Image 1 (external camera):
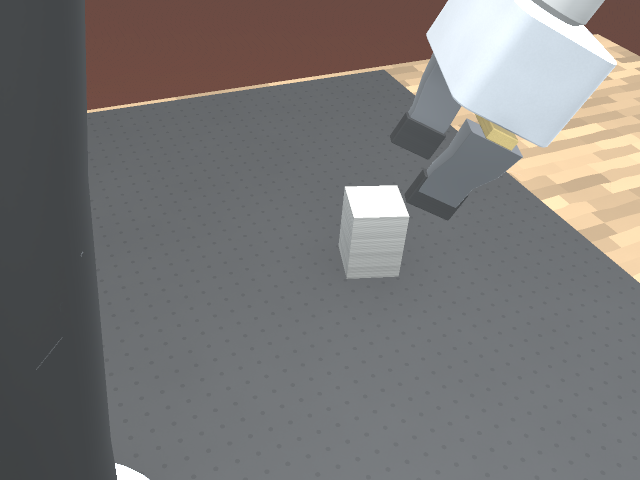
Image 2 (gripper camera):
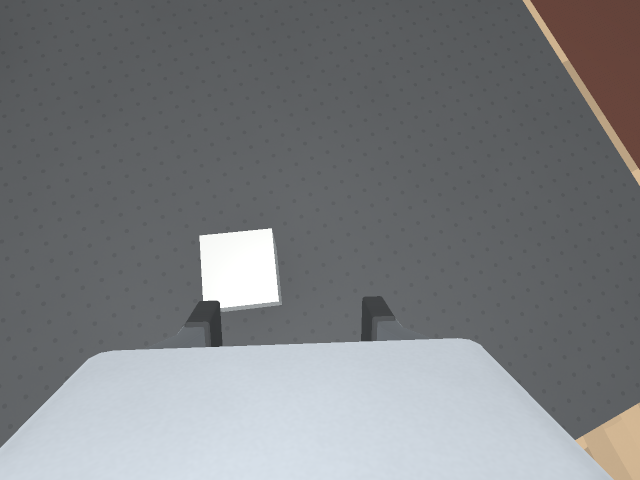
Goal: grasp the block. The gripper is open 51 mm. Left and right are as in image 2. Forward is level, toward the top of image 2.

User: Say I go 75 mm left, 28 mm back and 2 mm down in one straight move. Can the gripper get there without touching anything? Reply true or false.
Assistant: true
